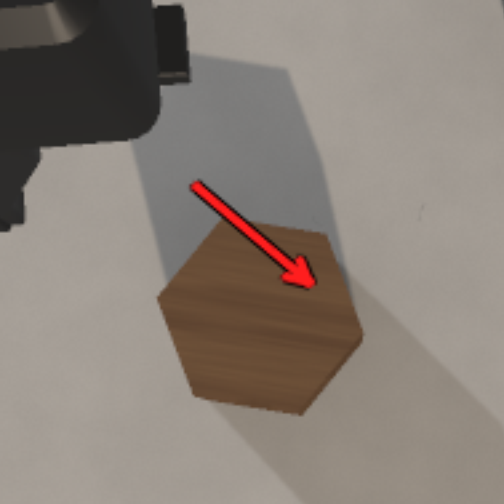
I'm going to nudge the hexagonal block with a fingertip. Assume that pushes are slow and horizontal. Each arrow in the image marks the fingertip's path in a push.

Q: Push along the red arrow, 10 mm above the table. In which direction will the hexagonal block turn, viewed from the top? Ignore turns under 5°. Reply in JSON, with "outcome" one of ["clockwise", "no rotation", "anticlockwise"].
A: {"outcome": "clockwise"}
